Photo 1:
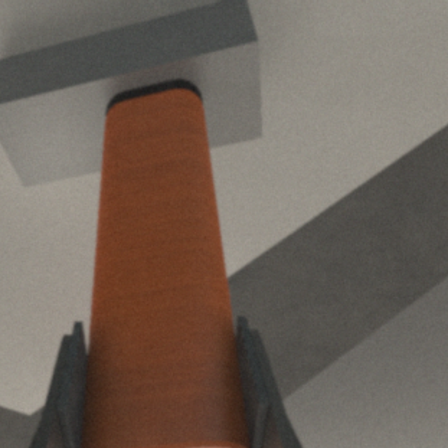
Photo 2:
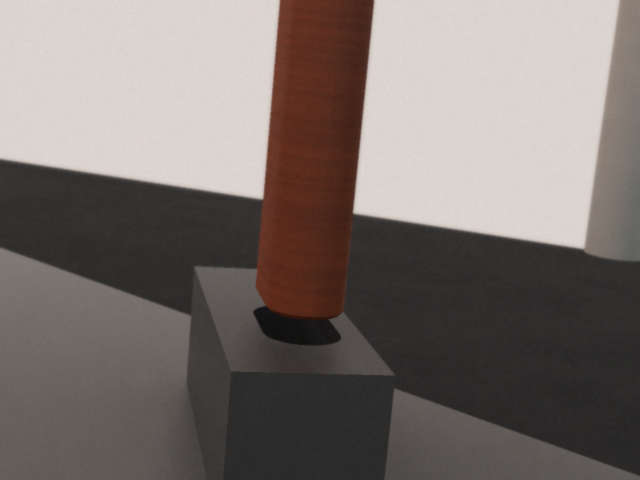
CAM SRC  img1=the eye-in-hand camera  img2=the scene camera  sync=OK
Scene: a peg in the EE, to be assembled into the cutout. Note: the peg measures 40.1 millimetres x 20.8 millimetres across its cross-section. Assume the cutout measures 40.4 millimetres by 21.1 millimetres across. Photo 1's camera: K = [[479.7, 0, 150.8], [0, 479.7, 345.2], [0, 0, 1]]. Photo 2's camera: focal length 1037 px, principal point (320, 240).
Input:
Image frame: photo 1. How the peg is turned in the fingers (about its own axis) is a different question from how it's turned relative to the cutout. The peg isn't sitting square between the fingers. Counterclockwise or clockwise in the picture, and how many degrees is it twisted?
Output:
Counterclockwise, 11.0°

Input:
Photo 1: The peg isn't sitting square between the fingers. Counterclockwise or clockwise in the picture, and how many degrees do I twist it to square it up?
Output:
Clockwise, 11.0°

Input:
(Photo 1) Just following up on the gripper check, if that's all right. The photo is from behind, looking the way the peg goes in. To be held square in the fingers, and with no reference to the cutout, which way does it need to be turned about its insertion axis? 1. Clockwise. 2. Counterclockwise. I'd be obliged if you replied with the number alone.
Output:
1
